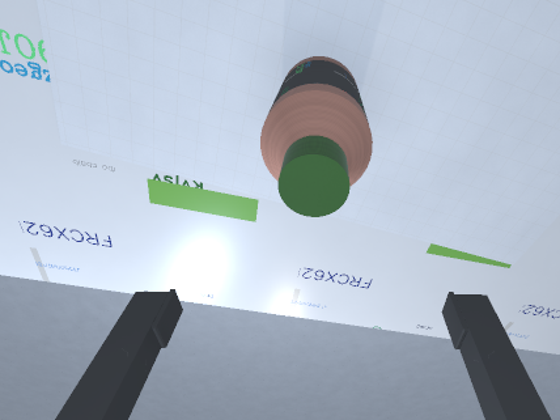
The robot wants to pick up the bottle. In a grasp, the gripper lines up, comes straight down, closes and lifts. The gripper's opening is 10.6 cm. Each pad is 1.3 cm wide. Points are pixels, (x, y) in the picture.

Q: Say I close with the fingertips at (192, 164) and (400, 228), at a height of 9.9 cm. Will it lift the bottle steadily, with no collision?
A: No
